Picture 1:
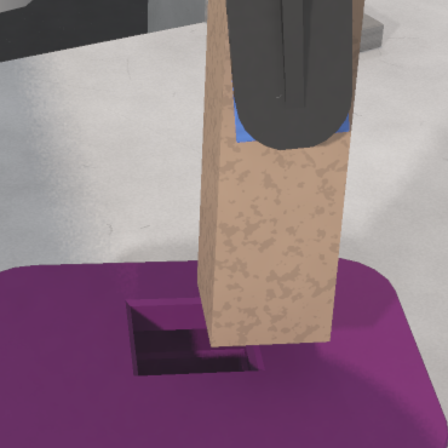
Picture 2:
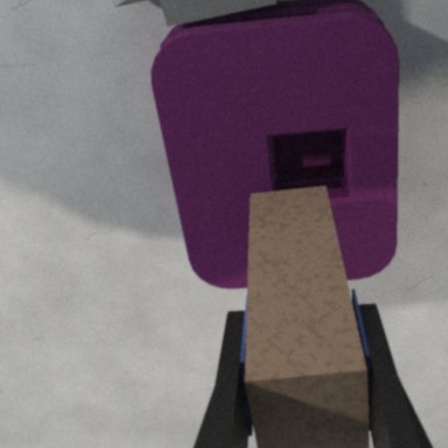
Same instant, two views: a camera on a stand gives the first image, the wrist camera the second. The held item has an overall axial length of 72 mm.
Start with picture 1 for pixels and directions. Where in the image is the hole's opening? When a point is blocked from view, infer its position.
(193, 334)
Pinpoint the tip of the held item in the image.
(261, 310)
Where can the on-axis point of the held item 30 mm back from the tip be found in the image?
(271, 176)
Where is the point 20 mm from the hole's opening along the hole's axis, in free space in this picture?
(196, 252)
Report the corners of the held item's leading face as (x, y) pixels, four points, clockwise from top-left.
(197, 281), (308, 277), (329, 341), (211, 346)
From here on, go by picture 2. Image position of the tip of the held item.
(291, 222)
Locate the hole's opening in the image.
(310, 168)
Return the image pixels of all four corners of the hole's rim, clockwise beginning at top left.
(269, 137), (347, 130), (349, 198), (276, 204)
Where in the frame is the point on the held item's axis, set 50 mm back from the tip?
(302, 337)
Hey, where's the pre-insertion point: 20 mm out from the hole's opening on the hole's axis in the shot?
(314, 200)
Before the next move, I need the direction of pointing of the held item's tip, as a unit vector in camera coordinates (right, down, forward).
[-0.02, -0.48, 0.88]
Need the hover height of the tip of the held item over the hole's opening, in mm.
11 mm
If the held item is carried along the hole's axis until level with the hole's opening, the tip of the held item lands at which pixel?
(290, 204)
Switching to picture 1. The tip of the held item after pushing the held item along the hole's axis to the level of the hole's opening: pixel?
(258, 353)
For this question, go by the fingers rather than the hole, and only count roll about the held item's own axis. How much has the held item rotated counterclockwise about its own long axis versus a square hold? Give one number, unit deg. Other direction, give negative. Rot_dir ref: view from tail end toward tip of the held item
2
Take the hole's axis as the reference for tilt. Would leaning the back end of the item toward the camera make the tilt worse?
No
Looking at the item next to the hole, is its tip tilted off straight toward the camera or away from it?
Its tip is tilted off toward the camera.
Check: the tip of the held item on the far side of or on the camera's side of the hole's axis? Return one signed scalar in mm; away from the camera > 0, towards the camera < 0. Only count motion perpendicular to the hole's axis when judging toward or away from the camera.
-5
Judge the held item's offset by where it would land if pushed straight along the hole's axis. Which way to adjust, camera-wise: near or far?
Far.
